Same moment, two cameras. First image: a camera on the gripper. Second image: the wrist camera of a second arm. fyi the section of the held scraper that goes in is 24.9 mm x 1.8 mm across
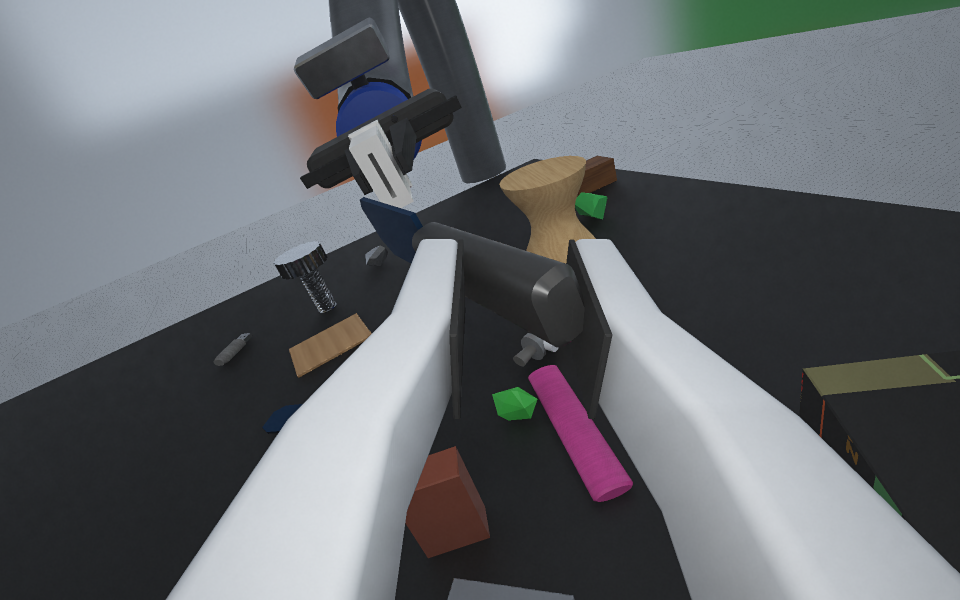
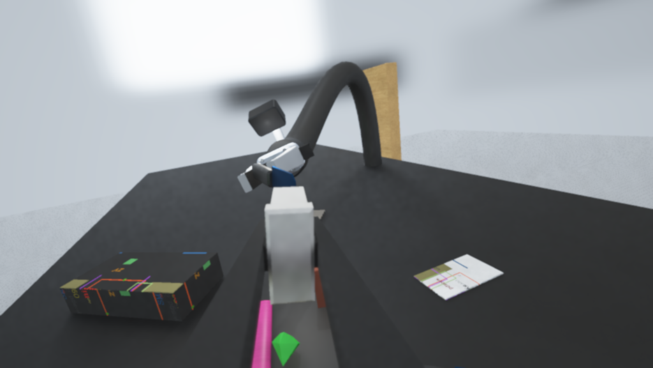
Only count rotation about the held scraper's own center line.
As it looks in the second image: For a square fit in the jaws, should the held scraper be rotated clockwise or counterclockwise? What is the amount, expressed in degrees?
28° counterclockwise
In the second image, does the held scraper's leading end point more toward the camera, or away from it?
toward
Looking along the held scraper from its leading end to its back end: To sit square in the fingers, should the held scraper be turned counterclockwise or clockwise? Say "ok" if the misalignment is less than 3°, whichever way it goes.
counterclockwise
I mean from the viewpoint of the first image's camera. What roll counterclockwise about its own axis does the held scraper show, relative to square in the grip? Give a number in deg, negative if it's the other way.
28
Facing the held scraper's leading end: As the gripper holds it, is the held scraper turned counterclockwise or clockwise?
clockwise
